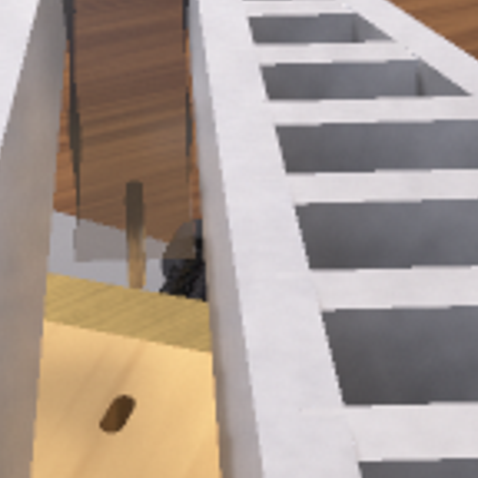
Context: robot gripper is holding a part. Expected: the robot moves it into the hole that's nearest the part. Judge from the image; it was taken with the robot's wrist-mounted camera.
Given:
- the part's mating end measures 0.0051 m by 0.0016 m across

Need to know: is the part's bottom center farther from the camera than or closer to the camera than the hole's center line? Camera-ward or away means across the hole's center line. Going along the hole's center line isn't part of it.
Farther
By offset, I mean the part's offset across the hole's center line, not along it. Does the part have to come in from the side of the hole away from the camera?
Yes
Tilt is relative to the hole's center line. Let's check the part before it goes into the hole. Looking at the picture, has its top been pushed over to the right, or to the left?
Left
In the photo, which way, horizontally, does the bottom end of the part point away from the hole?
Right
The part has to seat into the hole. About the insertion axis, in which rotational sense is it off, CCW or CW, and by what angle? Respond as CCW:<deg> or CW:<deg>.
CCW:19
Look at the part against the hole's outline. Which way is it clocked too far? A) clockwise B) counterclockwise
B
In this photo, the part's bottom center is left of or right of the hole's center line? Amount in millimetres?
1.9 mm right
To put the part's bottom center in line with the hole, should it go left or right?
Left
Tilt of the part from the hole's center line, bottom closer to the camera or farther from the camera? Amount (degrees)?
2° closer
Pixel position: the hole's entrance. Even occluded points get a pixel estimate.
(118,413)
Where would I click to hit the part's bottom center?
(137,275)
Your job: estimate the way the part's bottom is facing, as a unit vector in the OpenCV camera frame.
[0.03, 0.96, 0.29]
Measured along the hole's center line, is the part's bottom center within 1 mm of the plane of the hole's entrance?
No
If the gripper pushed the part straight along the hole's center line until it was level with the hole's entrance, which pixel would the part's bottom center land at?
(137,395)
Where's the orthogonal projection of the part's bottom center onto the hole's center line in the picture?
(116,291)
